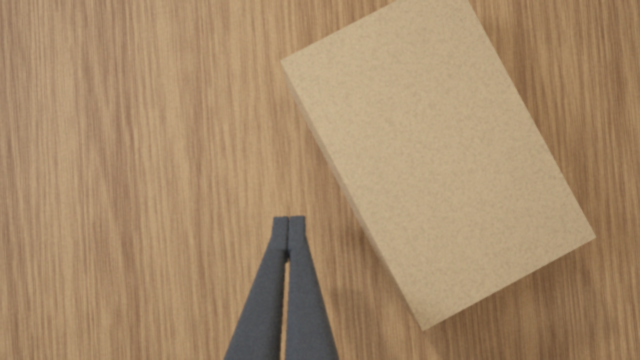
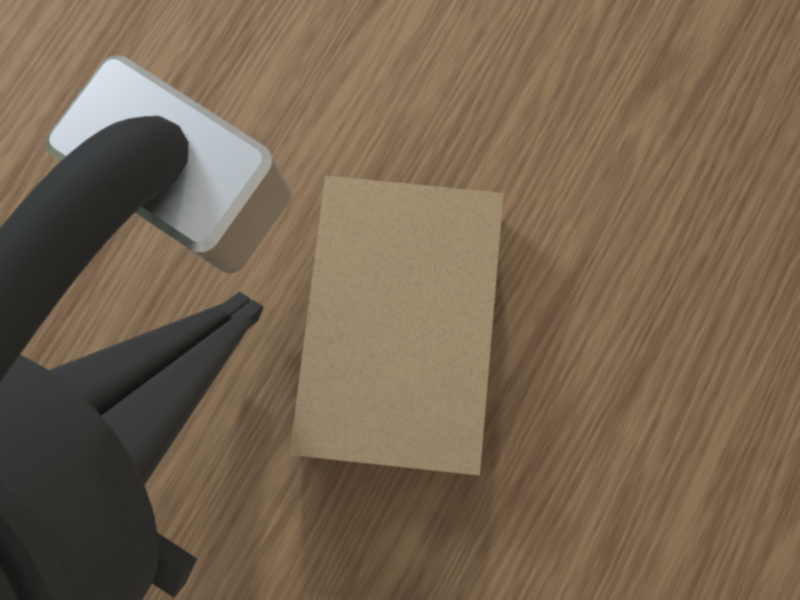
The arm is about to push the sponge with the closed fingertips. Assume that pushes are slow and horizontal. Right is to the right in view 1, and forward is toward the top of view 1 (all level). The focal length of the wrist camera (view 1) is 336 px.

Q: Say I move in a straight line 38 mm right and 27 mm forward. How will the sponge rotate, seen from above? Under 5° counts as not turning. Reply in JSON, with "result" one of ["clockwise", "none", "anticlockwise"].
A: {"result": "clockwise"}

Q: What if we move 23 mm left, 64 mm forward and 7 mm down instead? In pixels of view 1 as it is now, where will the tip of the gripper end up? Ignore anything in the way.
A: (232, 54)

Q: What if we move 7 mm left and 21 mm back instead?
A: (270, 281)
